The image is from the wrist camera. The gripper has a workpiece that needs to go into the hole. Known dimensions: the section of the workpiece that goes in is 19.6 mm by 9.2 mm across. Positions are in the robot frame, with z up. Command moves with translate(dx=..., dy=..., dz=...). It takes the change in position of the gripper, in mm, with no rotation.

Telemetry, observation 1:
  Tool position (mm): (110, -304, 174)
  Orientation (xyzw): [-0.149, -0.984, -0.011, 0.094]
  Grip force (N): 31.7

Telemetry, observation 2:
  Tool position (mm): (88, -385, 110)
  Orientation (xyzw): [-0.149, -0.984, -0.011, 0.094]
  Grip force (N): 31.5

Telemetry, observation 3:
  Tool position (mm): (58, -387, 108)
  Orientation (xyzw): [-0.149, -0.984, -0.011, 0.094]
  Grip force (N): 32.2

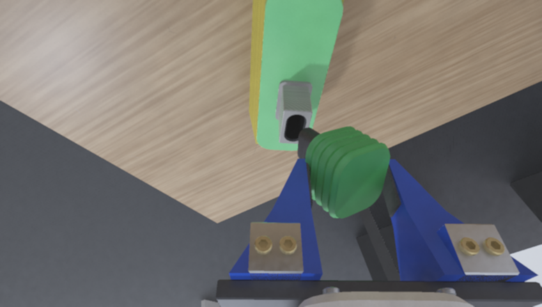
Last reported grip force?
32.2 N
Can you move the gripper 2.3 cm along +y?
translate(dx=0, dy=23, dz=0)
